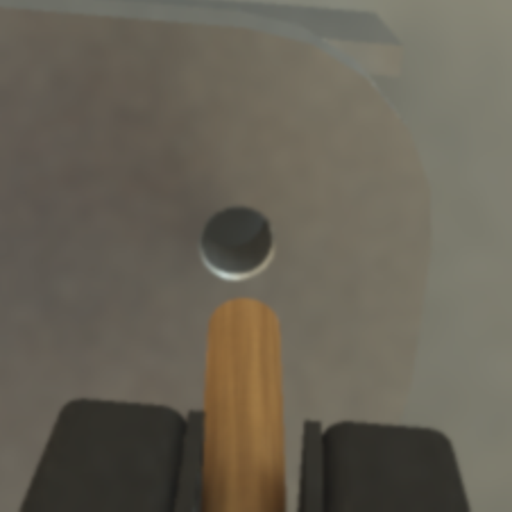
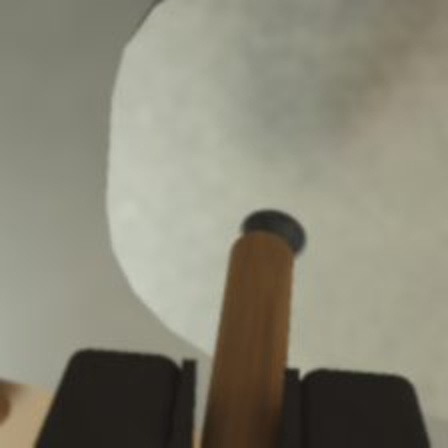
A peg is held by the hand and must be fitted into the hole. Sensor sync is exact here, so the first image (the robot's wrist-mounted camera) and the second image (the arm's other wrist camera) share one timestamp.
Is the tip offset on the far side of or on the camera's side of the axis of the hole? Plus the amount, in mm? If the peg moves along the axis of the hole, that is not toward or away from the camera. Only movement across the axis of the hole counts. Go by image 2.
4.0 mm to the camera's side
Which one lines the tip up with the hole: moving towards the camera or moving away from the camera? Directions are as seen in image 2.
Away
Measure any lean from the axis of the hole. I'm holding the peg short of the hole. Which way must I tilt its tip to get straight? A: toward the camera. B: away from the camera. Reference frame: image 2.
A
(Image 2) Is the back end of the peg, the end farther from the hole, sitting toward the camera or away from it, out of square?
Toward the camera
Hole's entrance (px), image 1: [237, 242]
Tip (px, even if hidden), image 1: [244, 325]
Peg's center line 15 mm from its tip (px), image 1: [242, 444]
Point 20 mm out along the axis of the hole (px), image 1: [262, 357]
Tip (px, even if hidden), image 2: [262, 254]
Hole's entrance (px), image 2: [273, 236]
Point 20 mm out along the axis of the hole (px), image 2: [235, 388]
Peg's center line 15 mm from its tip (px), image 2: [250, 364]
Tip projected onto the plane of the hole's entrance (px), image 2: [274, 205]
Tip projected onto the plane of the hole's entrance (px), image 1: [235, 285]
